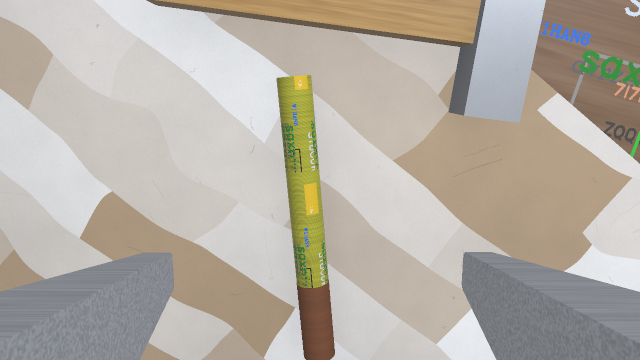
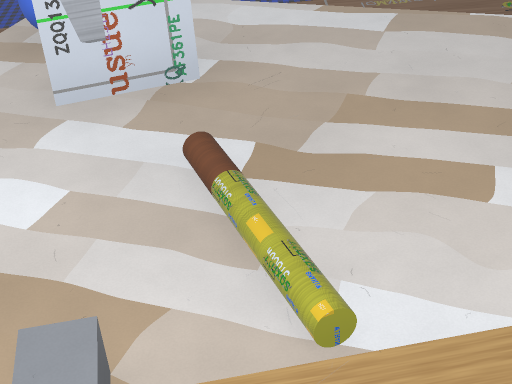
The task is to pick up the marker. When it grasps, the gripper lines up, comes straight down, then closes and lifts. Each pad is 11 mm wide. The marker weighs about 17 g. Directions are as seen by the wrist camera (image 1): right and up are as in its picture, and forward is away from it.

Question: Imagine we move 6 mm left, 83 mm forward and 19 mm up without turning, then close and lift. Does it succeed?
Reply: No.

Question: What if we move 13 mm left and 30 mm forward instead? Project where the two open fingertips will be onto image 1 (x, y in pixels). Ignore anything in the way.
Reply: [163, 253] and [400, 253]

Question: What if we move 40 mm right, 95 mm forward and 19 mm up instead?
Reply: [316, 193] and [485, 193]
